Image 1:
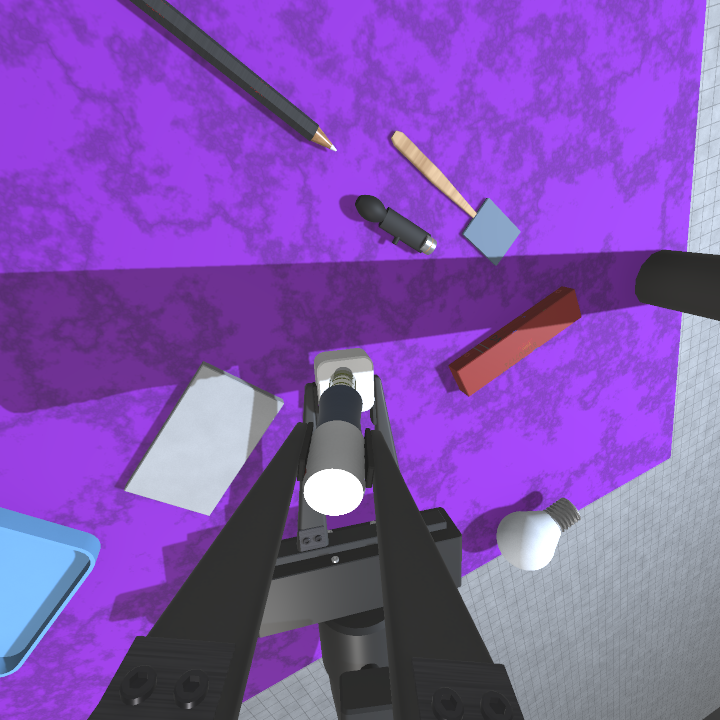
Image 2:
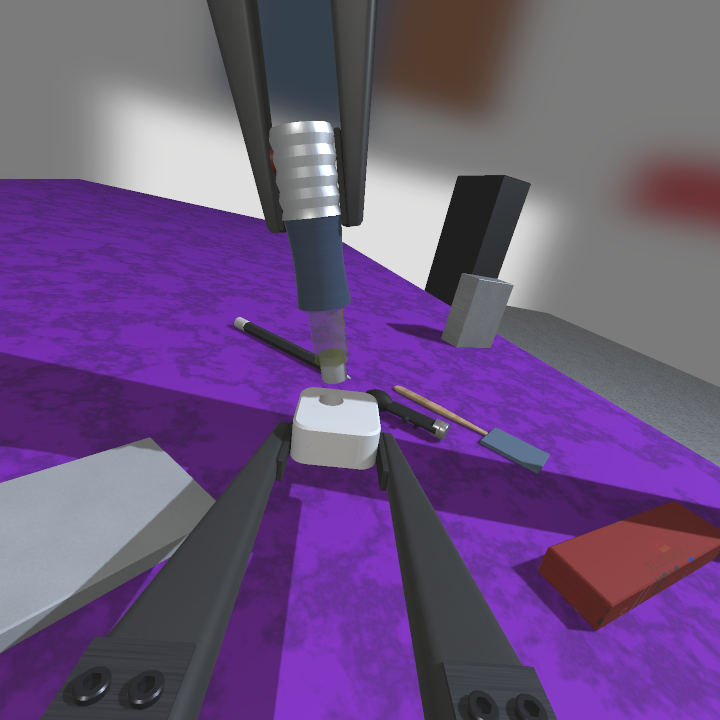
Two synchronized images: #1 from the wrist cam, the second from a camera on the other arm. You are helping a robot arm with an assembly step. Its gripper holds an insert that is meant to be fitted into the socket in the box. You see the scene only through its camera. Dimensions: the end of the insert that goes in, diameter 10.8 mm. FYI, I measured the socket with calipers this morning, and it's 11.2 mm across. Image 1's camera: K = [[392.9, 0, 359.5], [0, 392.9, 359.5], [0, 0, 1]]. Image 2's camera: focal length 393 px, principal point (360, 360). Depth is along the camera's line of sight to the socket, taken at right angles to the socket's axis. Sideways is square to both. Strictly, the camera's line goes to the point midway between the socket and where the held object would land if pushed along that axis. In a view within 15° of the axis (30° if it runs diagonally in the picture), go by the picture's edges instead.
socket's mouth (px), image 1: (340, 378)
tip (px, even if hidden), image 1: (343, 374)
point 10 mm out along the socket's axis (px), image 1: (343, 385)
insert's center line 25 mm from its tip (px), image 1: (341, 395)
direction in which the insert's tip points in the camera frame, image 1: [0.00, -0.39, 0.92]
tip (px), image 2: (334, 378)
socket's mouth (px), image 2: (330, 399)
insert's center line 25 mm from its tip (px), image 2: (327, 324)
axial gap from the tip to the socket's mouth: 8 mm
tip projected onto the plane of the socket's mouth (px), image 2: (332, 394)
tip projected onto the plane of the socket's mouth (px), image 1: (340, 370)

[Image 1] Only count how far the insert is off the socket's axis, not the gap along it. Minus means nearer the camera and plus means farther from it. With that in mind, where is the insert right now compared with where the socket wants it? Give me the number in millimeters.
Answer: -5 mm

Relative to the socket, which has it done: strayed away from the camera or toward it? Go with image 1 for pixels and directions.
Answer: toward

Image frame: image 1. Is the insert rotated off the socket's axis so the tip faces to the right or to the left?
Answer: right

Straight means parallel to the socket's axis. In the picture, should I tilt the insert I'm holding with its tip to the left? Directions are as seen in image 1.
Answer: Yes

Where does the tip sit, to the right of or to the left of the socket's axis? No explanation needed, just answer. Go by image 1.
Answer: right

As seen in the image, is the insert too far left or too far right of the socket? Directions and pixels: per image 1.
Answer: Too far right

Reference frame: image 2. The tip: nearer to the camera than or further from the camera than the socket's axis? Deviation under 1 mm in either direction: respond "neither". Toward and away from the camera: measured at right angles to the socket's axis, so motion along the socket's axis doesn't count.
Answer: further

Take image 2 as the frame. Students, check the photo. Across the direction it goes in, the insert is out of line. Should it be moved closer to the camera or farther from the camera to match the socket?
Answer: Closer
